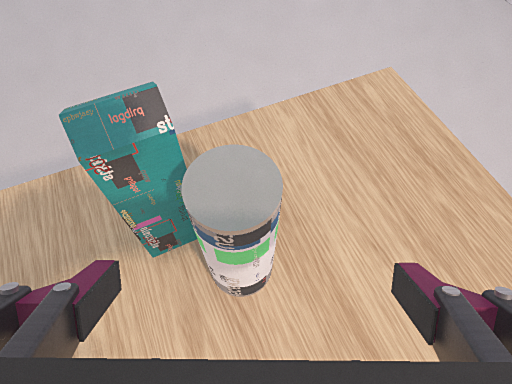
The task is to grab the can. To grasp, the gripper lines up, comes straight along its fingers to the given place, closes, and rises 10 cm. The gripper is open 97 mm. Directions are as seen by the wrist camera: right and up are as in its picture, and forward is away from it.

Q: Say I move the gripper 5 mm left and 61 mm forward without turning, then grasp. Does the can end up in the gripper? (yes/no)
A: no
